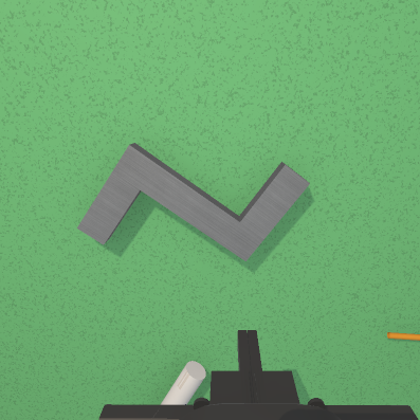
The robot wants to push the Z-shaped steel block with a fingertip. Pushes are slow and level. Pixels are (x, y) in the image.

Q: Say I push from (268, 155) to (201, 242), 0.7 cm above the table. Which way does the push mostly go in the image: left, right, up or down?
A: down

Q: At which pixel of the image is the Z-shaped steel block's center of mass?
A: (191, 203)

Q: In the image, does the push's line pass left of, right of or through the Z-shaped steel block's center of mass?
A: Right of it

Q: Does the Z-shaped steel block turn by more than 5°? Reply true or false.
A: true
